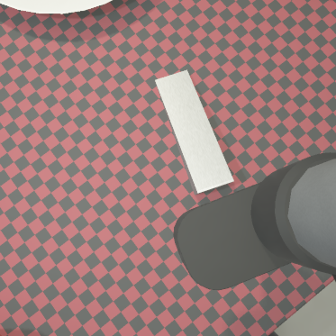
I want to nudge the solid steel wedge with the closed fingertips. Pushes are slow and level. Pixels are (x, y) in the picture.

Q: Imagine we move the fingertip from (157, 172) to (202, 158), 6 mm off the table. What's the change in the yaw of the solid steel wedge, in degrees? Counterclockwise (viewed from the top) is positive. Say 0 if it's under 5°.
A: 18
